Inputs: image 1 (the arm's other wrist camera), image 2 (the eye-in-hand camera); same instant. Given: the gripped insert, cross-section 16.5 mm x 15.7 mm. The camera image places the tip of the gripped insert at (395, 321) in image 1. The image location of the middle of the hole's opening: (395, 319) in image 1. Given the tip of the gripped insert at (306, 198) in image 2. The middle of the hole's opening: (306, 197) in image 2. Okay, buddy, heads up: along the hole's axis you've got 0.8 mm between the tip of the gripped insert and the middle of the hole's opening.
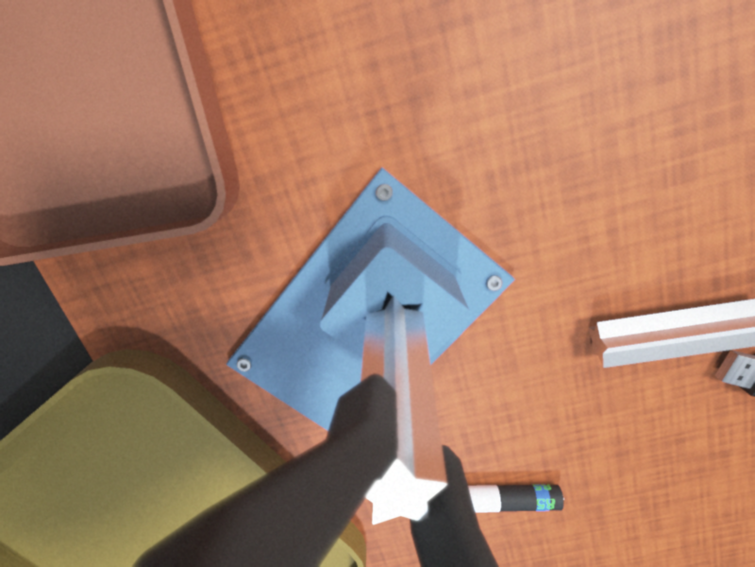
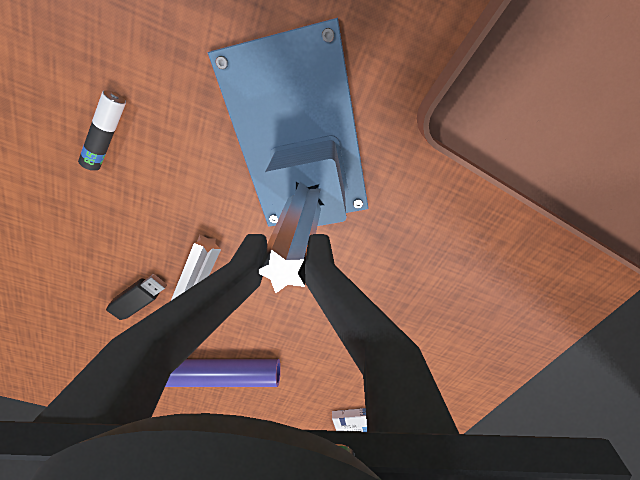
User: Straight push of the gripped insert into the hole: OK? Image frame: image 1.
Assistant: Not yet. Tilt the gripped insert's back end 4° to the near side, pivoting on its tip. Roll it 11° counterclockwise, as seen from its back end. Then guide it straight in.

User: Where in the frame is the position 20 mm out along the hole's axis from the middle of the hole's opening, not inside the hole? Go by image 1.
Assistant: (397, 353)

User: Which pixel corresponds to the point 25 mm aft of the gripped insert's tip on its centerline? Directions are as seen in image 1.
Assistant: (396, 371)

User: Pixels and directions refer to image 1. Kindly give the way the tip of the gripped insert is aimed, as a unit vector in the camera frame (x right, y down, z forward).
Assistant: [0.02, -0.43, 0.90]

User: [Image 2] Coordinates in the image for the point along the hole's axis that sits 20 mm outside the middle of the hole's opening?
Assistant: (302, 218)

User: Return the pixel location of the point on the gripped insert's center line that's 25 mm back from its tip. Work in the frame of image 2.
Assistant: (298, 221)

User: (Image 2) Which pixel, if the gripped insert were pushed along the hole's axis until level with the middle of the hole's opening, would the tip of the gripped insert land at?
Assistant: (306, 197)

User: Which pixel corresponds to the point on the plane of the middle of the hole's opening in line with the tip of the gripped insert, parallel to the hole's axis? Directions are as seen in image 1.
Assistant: (395, 319)
